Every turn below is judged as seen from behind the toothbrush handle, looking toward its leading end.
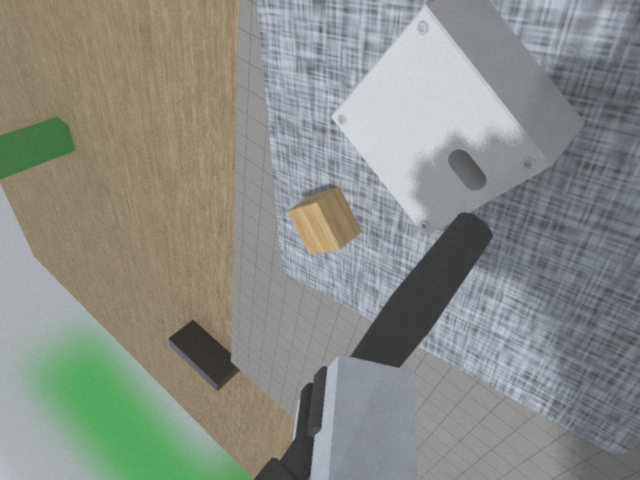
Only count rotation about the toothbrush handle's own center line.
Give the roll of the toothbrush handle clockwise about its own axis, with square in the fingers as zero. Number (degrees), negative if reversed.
0
